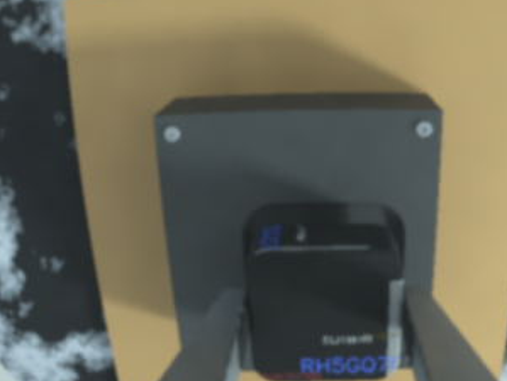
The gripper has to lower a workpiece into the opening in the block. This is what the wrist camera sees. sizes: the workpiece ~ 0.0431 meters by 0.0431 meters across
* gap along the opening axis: 4.8 mm
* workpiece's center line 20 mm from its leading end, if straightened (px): (325, 320)
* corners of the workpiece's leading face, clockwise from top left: (253, 227), (393, 224), (389, 343), (261, 346)
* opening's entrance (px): (324, 277)
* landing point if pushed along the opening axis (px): (324, 281)
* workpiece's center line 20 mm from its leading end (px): (325, 320)
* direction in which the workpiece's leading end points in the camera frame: [-0.04, -0.45, 0.89]
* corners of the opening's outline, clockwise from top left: (247, 210), (399, 208), (394, 338), (256, 340)
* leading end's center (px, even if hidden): (324, 288)
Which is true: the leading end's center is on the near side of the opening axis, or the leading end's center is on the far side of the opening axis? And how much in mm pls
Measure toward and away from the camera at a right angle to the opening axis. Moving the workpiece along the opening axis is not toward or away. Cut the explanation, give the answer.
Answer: far side, 1.3 mm
